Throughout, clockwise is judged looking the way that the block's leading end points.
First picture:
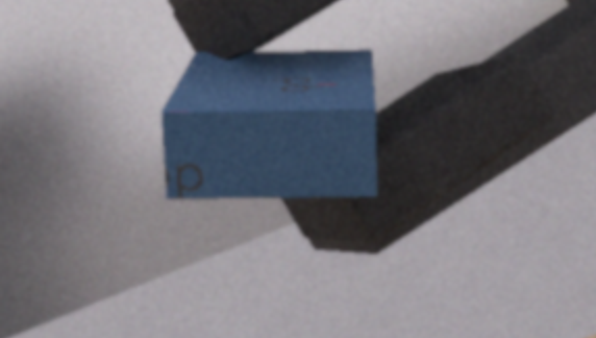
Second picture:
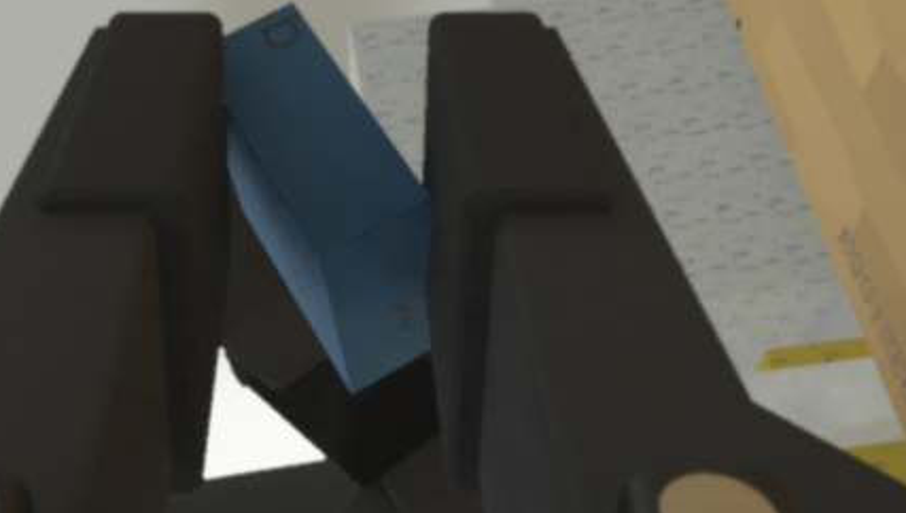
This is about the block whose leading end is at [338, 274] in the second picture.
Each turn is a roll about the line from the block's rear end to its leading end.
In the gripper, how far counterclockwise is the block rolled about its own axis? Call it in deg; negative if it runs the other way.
29
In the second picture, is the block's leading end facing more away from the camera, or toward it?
Away
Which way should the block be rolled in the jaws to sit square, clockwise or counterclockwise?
Clockwise
